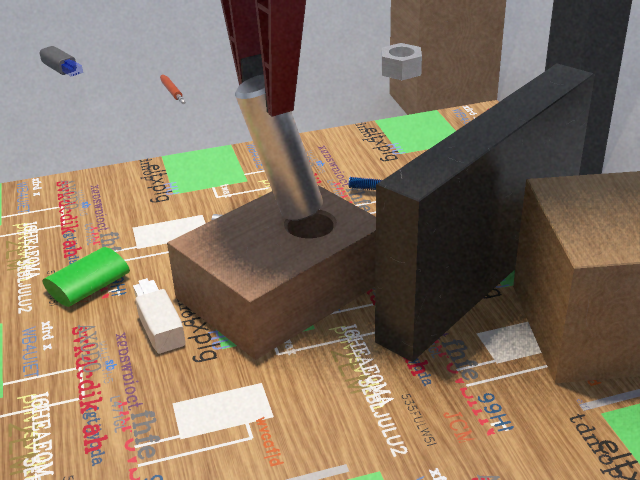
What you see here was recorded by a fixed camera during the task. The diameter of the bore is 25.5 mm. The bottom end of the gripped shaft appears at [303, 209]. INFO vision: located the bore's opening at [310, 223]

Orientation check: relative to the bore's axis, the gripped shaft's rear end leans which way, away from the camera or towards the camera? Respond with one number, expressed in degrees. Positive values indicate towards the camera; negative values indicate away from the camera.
-2

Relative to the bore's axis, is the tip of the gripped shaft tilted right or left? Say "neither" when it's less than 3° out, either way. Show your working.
Tip at [303, 209]
50 mm back along its center line: [273, 131]
If it were straight, that would be at [299, 128]
The difference has a component of 25.6 px left
At about 1.93 px/mm, that's 25.6 / 1.93 = 13.3 mm
Its rear end leans asin(13.3 / 50) = 15° that way, so its tip points right
Answer: right

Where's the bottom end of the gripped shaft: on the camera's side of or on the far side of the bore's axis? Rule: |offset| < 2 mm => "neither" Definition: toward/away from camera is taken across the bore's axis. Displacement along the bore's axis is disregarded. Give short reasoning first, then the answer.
Tip at [303, 209], bore at [310, 223]
Gap along the axis ≈ 4.3 mm
Pushed straight in, it lands at [303, 216]
Its miss has a component of 7.2 px away from the camera
Scale that way ≈ 1.01 px/mm
Offset = 7.2 / 1.01 = 7.1 mm
Answer: far side

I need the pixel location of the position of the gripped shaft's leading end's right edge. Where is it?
[320, 204]

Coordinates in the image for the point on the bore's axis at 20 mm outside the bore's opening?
[309, 192]

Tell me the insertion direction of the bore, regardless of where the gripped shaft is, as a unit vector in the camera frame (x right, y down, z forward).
[0.03, 0.82, 0.57]

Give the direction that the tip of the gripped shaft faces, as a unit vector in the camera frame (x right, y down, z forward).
[0.30, 0.80, 0.52]
